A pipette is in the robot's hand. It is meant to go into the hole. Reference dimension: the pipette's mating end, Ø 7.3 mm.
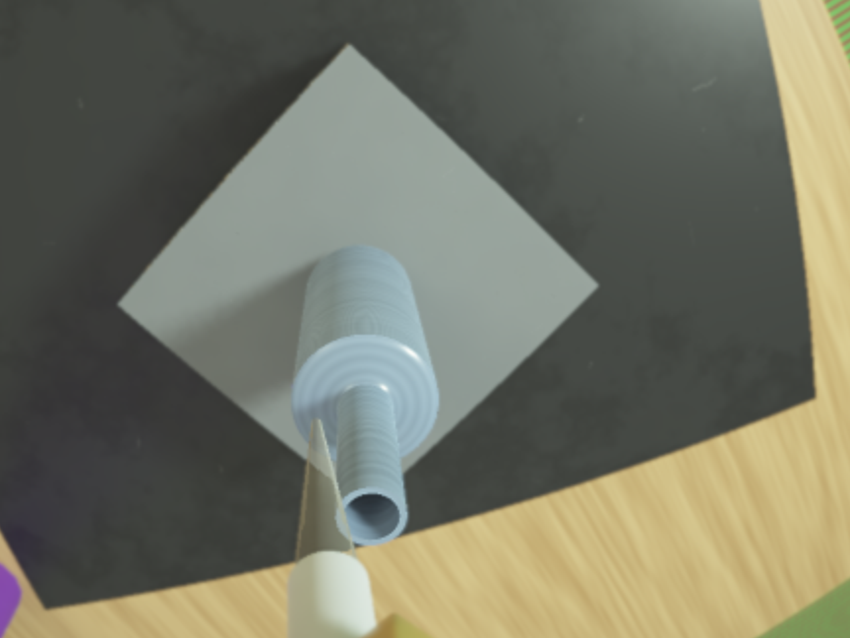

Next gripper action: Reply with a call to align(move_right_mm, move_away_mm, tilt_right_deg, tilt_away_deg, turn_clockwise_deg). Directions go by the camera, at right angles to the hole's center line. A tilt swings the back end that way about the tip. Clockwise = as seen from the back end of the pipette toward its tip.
align(9.1, 24.8, -3, 4, 0)
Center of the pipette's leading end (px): (316, 422)
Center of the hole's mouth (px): (371, 517)
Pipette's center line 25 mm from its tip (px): (321, 499)
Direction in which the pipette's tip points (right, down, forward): [-0.06, -0.19, 0.98]
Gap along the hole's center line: 10.3 mm
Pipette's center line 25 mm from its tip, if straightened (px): (310, 510)
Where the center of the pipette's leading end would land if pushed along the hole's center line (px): (318, 394)
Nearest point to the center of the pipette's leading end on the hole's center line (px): (373, 550)
